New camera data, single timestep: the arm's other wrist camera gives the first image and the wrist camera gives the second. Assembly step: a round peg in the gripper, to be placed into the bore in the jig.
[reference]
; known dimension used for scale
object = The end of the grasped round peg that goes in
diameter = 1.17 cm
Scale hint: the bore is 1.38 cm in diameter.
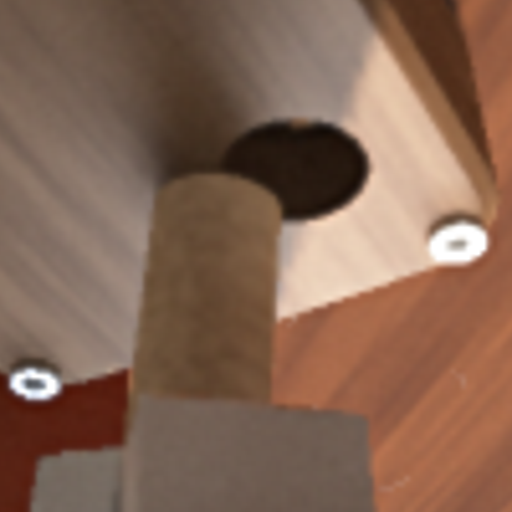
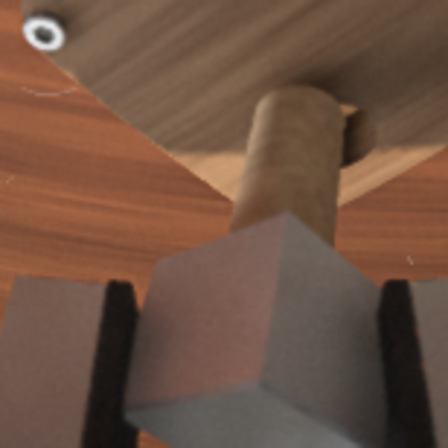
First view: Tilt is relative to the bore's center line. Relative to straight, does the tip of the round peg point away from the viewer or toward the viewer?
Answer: toward
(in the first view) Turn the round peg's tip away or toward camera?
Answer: away
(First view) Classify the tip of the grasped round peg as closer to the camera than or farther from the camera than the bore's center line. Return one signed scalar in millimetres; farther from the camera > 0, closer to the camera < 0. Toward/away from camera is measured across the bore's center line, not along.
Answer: 2.7
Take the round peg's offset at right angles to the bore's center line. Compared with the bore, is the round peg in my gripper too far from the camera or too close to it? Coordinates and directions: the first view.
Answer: It's too far from the camera.
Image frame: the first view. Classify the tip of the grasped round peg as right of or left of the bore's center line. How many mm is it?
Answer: 7.1 mm left
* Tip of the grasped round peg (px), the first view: (217, 211)
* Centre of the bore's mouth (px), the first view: (294, 172)
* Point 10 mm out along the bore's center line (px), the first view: (299, 257)
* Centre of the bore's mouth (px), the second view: (329, 138)
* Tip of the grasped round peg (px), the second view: (299, 118)
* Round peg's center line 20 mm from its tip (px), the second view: (282, 230)
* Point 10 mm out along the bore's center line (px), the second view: (335, 192)
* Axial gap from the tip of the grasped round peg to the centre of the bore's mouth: 2.0 mm
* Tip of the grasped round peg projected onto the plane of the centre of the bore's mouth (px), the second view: (299, 108)
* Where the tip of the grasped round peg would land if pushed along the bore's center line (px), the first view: (217, 195)
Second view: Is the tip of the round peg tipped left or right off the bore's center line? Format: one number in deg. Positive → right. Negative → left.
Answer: 8
